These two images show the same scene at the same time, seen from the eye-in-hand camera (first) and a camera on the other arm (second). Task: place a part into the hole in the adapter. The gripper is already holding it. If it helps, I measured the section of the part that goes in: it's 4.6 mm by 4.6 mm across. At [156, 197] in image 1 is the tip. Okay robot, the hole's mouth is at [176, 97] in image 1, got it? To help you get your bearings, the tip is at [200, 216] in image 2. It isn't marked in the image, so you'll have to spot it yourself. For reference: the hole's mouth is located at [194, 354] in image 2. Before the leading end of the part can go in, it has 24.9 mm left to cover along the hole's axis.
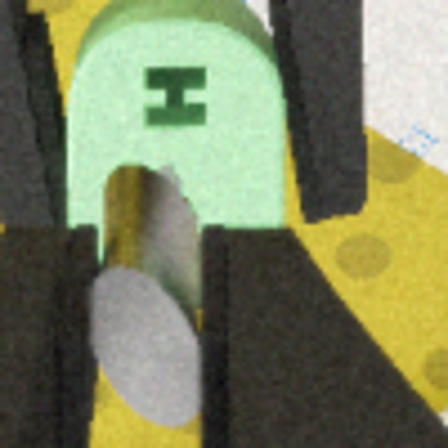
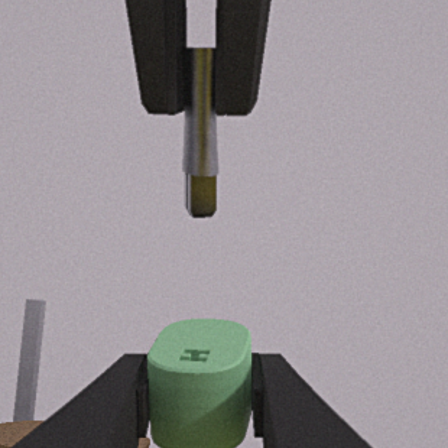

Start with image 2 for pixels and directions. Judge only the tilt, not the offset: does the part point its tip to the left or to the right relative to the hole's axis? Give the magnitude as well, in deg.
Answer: left, 1.4 degrees

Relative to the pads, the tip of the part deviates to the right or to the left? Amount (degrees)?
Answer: 0.0 degrees

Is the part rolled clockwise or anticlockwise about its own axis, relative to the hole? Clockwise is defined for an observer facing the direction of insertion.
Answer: anticlockwise

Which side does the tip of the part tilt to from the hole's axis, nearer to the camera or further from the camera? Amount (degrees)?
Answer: nearer, 2.6 degrees

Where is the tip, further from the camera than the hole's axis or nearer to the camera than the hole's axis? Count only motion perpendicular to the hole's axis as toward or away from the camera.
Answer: further

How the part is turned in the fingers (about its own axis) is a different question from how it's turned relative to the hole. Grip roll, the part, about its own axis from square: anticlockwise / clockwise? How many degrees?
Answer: anticlockwise, 24.8 degrees
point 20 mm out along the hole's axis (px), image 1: [176, 161]
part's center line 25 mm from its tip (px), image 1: [147, 329]
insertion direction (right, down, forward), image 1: [0.03, -0.13, 0.99]
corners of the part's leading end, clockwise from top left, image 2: [189, 214], [207, 213], [211, 217], [193, 218]
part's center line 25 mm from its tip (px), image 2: [200, 65]
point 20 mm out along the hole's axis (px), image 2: [191, 245]
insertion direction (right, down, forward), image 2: [0.02, 0.97, 0.25]
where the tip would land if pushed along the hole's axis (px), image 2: [203, 352]
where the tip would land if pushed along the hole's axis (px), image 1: [159, 113]
